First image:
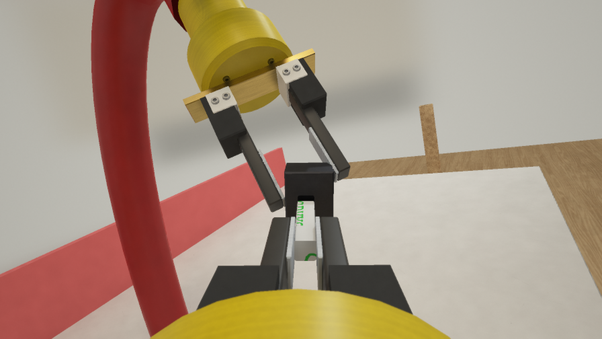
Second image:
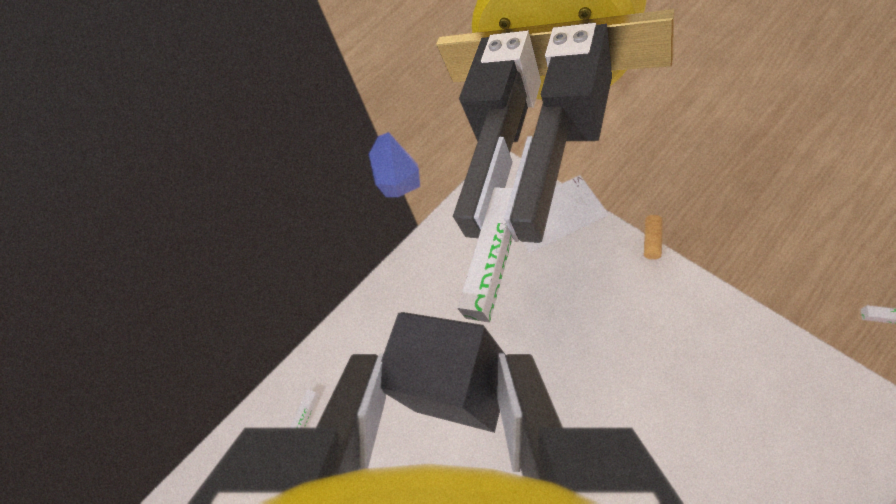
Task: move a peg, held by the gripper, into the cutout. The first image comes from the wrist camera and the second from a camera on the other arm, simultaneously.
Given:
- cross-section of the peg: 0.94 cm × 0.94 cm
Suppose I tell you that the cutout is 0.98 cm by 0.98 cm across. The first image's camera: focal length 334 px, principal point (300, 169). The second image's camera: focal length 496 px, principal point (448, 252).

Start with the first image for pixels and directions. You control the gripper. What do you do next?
It's lined up and straight, so slide it straight in.
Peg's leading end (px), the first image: (305, 208)
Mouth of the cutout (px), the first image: (306, 203)
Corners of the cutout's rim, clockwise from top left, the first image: (297, 195), (314, 195), (314, 211), (297, 211)
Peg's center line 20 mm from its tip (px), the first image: (305, 223)
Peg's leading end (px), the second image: (473, 315)
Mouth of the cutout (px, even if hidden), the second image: (466, 340)
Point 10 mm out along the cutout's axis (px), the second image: (474, 312)
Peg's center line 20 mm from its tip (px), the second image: (488, 263)
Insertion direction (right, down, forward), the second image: [-0.28, 0.86, -0.42]
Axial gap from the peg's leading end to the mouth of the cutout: 0.91 cm
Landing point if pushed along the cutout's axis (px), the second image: (466, 340)
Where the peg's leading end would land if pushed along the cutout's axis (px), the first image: (306, 203)
